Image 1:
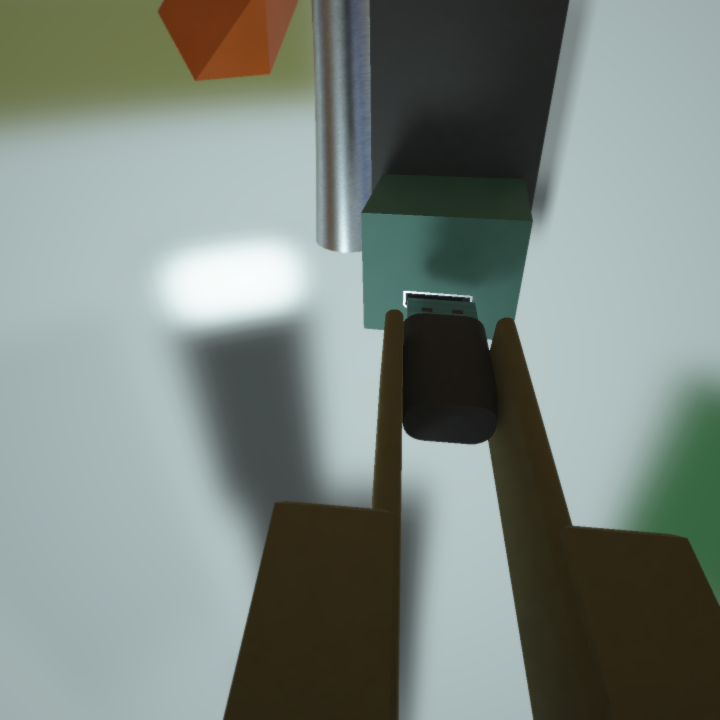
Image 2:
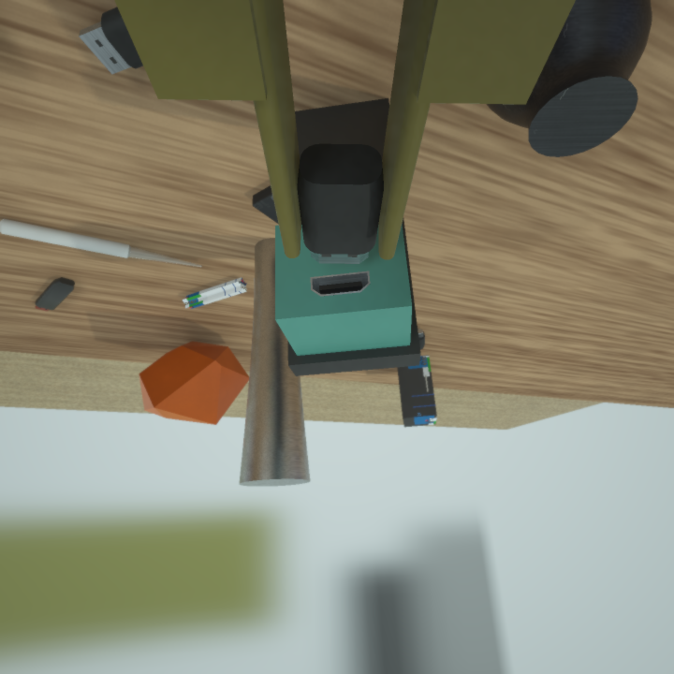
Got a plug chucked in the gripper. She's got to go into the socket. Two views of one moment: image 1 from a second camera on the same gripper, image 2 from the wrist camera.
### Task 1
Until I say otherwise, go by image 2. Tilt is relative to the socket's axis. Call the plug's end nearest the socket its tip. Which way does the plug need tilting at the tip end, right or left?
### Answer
Right
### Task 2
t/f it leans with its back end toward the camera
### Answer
true
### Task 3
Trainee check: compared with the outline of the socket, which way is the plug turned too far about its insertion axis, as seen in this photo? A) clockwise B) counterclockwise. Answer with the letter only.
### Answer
A
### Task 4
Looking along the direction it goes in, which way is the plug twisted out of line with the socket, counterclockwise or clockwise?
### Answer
It's twisted 4° clockwise out of line.
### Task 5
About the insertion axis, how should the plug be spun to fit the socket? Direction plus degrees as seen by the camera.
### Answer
CCW 4°
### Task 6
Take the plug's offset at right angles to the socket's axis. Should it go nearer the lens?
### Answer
Yes
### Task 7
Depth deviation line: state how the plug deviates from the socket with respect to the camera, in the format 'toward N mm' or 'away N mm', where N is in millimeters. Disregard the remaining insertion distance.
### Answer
away 3.4 mm
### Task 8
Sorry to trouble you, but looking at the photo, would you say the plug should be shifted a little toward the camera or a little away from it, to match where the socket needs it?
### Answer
toward
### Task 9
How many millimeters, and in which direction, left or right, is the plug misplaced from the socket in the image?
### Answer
1.5 mm, right
